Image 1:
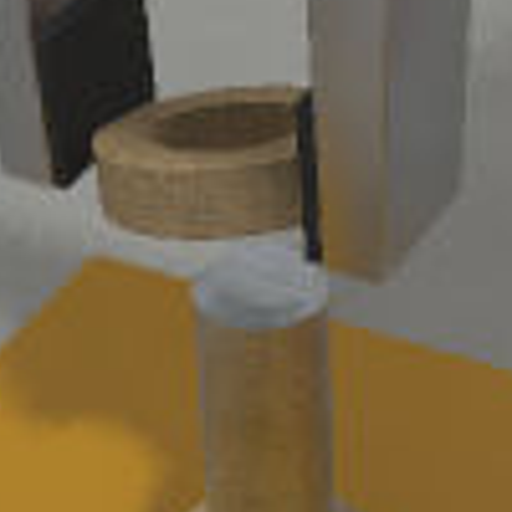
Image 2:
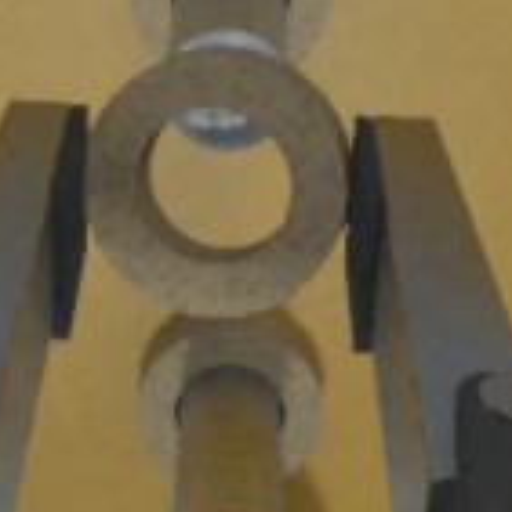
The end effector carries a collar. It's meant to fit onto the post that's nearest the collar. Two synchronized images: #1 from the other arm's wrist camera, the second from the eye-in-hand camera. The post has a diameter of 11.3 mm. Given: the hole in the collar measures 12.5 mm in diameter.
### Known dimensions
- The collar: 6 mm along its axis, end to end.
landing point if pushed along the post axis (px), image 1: (241,296)
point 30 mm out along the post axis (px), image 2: (222,241)
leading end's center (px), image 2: (224,173)
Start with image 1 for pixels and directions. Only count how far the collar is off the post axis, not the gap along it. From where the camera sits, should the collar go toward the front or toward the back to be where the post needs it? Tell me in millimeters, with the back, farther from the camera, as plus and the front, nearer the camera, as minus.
+2.7 mm
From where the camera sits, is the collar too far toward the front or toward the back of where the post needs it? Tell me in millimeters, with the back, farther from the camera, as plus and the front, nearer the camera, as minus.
-2.7 mm
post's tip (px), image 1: (260,276)
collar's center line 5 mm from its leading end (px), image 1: (229,132)
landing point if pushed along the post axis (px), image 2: (226,129)
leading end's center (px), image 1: (236,192)
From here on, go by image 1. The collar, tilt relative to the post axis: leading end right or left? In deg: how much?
right, 4°
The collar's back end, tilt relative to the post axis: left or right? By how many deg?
left, 4°
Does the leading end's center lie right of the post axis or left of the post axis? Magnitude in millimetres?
left, 1.6 mm
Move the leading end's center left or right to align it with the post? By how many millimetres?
right, 1.6 mm
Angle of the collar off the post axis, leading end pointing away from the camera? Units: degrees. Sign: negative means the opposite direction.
-15
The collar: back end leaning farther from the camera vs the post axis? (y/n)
yes
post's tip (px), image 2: (227,96)
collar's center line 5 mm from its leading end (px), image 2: (212,185)
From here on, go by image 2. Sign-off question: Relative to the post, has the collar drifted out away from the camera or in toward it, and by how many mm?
Out away from the camera, 3.1 mm
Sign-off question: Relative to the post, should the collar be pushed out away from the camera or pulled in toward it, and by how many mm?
In toward the camera, 3.1 mm
